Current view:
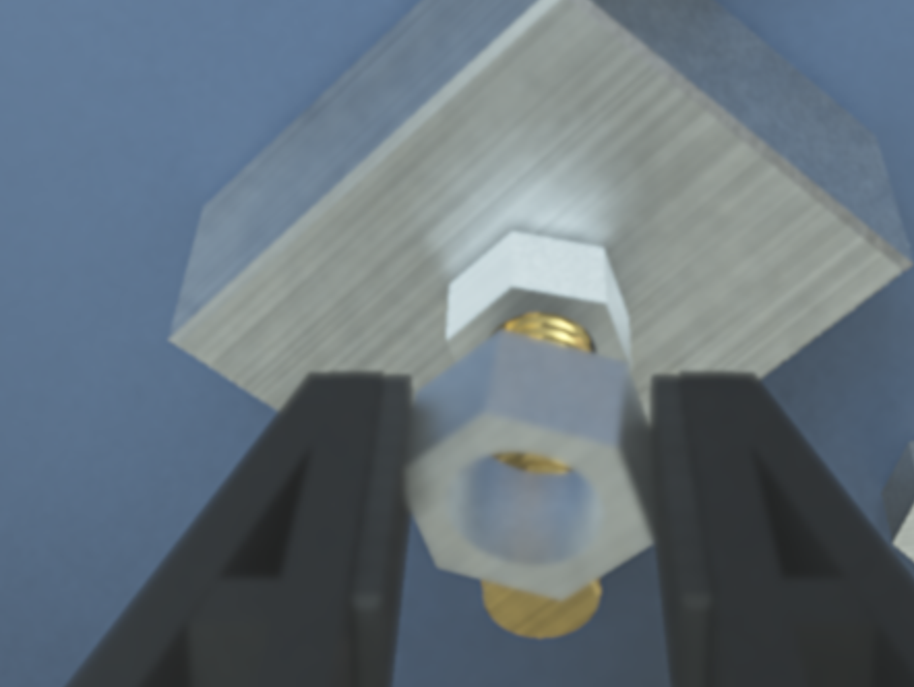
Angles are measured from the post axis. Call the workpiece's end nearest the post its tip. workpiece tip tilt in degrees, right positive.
7

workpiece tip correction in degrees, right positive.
-7

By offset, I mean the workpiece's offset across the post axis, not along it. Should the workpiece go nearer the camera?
No
